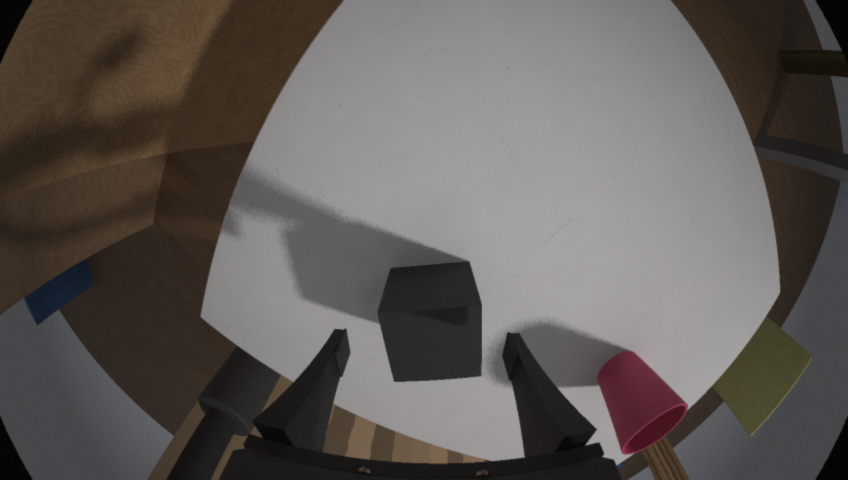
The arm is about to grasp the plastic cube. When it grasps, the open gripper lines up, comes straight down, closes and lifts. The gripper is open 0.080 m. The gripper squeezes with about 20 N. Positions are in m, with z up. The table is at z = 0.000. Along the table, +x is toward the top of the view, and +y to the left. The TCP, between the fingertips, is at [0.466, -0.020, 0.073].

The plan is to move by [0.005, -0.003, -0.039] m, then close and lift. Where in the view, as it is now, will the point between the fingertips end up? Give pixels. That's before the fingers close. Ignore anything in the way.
[432, 296]

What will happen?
It's held firmly, and lifts cleanly.

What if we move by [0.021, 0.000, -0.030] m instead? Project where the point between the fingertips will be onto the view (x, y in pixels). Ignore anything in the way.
[427, 281]

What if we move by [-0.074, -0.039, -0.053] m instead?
[475, 369]

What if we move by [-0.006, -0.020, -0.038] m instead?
[459, 312]

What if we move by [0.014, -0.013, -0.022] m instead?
[451, 298]

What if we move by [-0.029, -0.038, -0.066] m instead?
[477, 315]

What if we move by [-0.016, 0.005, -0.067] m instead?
[421, 300]

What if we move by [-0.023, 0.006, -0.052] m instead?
[418, 320]

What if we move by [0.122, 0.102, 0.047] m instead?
[130, 107]
